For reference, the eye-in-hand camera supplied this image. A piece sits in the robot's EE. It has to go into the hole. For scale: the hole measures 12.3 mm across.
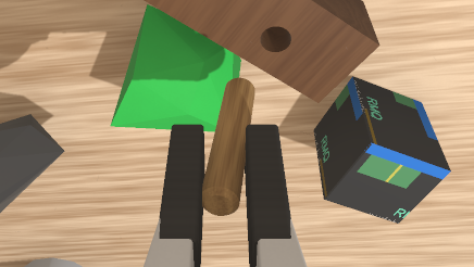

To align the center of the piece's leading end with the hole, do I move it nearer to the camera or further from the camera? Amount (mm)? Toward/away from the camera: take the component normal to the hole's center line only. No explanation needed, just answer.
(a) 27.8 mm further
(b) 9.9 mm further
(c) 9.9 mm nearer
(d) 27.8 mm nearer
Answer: c
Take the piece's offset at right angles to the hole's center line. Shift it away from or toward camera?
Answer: Toward
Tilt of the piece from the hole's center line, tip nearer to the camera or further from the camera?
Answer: Further
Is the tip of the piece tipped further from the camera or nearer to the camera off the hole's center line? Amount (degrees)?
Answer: 5 degrees further
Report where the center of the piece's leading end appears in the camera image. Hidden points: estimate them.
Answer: [240, 87]
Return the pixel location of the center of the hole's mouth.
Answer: [275, 39]
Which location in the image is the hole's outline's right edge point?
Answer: [291, 39]
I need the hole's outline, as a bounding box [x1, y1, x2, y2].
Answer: [260, 26, 291, 52]
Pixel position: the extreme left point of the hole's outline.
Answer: [260, 39]
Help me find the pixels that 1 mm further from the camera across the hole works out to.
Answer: 2.1
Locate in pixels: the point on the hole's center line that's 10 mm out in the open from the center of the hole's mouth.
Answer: [276, 54]
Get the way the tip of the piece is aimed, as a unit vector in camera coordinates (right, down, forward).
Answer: [0.13, -0.49, 0.86]
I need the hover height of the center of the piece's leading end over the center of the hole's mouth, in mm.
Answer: 17.8
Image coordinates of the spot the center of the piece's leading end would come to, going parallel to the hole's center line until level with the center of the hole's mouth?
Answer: [241, 60]
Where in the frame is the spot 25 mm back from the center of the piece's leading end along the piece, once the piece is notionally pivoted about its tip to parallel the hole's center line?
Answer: [239, 134]
